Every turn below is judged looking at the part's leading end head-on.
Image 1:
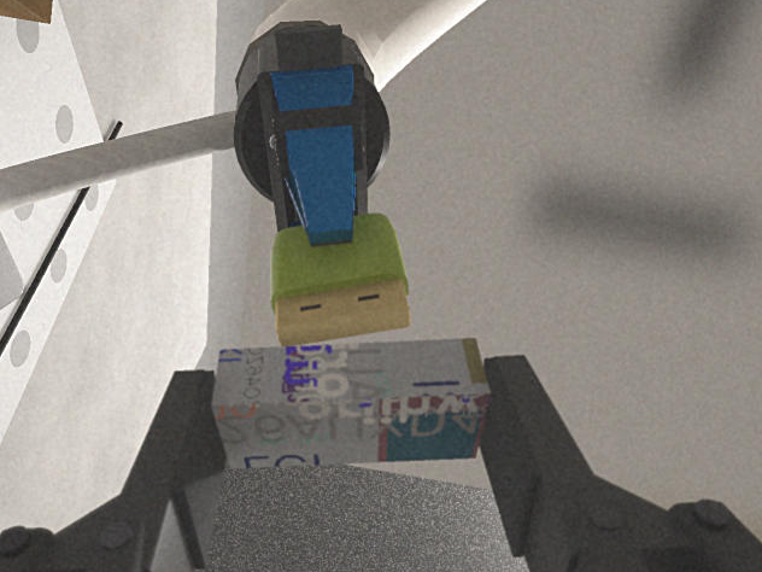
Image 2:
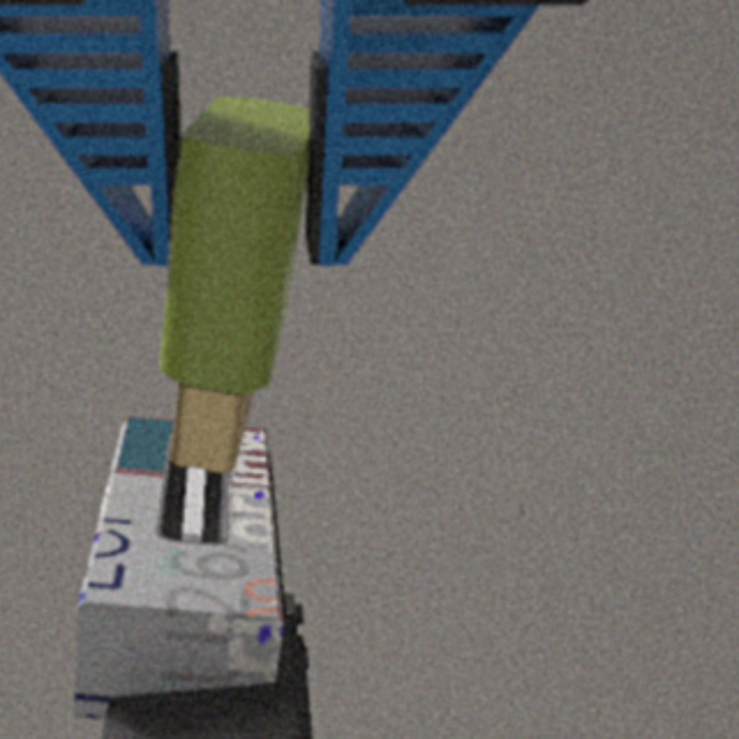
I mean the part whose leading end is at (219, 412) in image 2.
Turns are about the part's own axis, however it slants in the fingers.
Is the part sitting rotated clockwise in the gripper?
no

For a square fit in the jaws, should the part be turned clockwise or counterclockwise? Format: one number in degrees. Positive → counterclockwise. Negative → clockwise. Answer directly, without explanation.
-6.2
